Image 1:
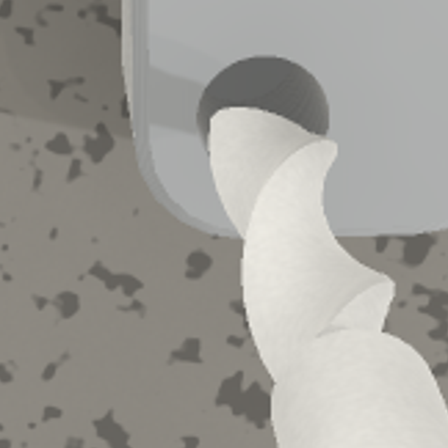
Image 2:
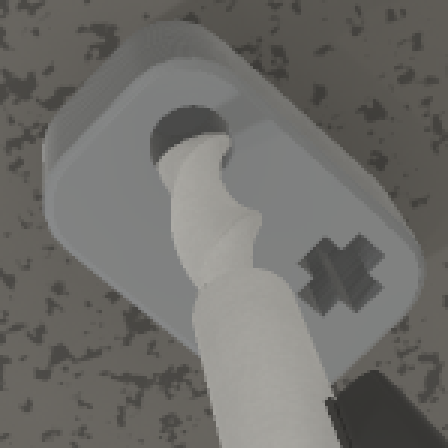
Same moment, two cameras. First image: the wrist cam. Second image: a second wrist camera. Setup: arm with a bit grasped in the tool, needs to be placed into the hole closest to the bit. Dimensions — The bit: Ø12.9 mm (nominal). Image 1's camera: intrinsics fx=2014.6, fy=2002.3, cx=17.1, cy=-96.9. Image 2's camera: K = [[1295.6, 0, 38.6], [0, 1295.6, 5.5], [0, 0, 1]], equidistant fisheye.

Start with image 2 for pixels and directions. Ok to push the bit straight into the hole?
Yes. It's lined up and straight, so guide it straight in.
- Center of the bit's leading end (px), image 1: (267, 139)
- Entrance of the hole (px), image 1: (262, 118)
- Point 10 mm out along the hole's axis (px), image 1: (274, 152)
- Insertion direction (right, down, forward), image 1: [0.00, -0.24, 0.97]
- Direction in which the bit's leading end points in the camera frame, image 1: [0.00, -0.25, 0.97]
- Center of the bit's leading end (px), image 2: (194, 154)
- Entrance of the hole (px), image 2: (191, 145)
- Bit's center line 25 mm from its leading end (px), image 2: (213, 213)
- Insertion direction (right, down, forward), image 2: [0.00, -0.24, 0.97]
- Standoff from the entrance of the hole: 5.1 mm
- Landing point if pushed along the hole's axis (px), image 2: (190, 144)
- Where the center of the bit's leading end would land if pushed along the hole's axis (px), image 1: (261, 122)
